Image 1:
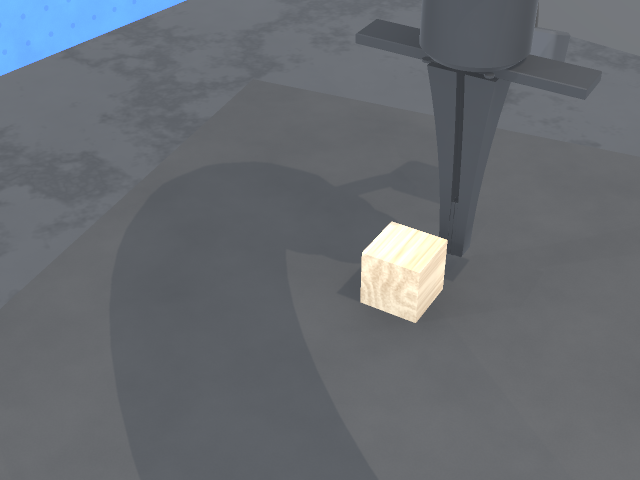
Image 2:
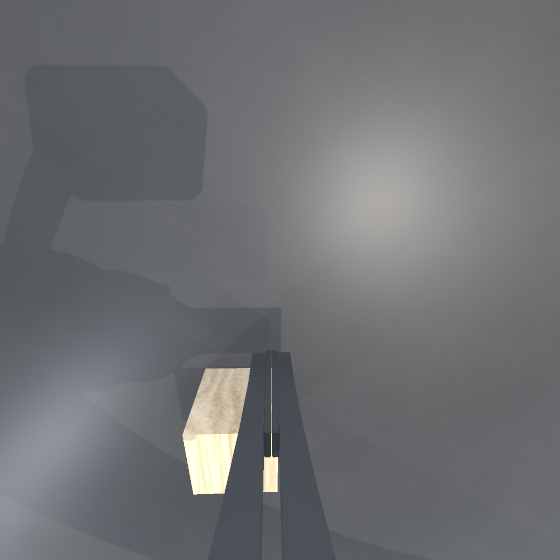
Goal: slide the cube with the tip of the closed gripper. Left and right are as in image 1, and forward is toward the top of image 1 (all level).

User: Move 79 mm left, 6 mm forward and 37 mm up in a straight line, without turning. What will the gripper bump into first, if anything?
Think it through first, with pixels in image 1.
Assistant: Path of the gripper's tip: (453, 250) to (320, 192)
Height above the table: 16 mm to 53 mm
After 30 mm, a finger hits the cube at (400, 224).
Answer: The cube
